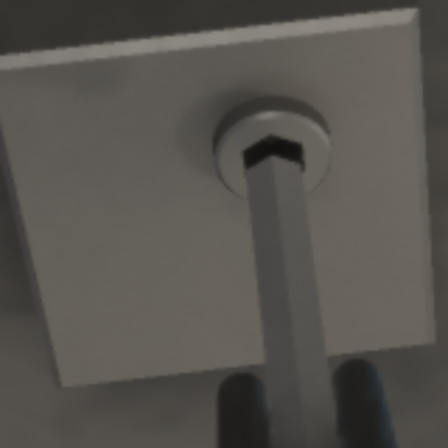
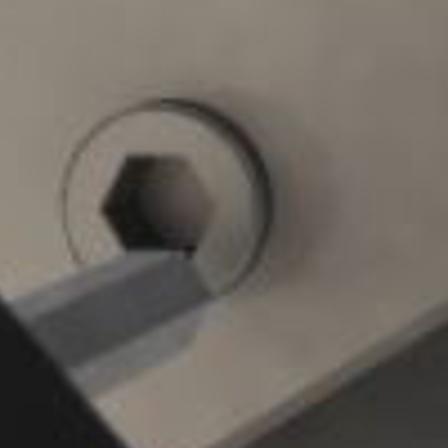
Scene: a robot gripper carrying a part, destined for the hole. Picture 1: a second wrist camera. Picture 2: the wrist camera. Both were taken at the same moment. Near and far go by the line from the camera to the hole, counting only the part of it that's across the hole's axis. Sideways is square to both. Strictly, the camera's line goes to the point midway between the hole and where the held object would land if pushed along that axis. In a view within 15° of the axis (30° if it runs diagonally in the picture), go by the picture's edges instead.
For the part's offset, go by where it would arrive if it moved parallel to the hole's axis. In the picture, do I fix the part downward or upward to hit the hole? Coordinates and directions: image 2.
Fix it upward in the picture.
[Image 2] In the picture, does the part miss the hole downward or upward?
It misses downward in the picture.
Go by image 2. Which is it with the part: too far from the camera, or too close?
Too close to the camera, 0.8 mm.
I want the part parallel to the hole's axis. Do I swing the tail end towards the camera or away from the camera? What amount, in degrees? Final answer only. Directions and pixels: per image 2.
0 degrees
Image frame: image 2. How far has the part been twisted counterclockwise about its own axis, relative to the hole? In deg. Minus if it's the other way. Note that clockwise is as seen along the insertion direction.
0
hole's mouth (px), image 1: (273, 161)
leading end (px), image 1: (274, 177)
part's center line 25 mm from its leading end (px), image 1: (299, 384)
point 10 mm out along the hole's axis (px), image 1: (282, 233)
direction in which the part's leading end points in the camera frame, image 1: [-0.10, -0.66, 0.74]
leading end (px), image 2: (162, 298)
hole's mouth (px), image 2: (158, 208)
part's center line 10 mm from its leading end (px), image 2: (100, 328)
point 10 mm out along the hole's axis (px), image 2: (98, 230)
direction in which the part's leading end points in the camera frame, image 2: [0.26, 0.02, 0.97]
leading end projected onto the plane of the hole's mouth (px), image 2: (203, 279)
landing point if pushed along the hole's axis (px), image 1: (267, 124)
